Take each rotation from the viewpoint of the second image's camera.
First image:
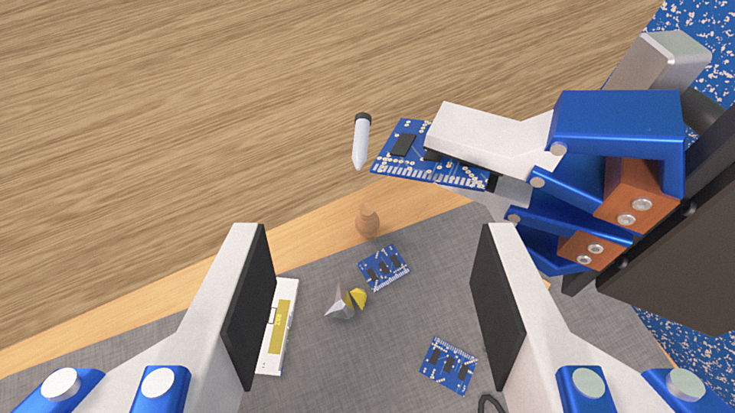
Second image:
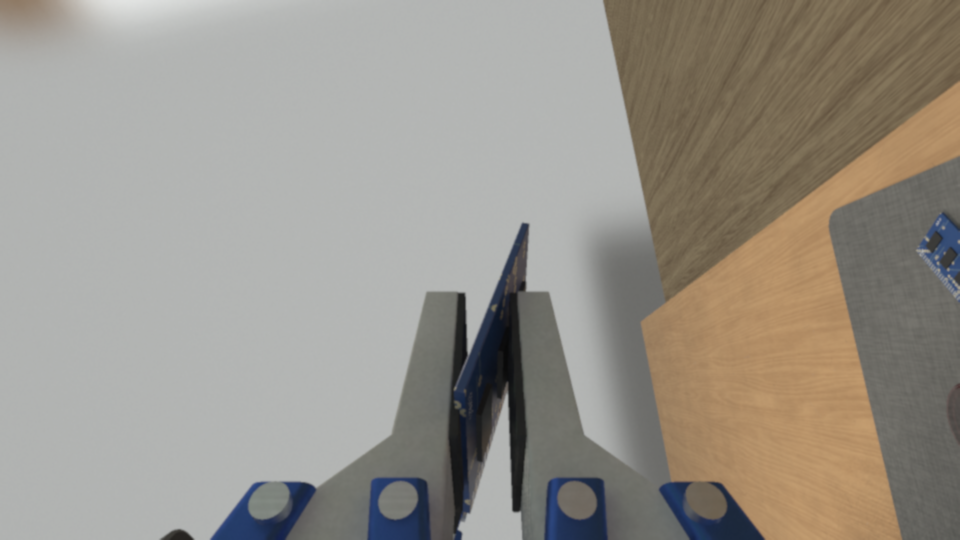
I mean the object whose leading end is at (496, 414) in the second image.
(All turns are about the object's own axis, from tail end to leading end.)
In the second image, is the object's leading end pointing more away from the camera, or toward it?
Away
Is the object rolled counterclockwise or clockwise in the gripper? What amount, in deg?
Clockwise, 15°
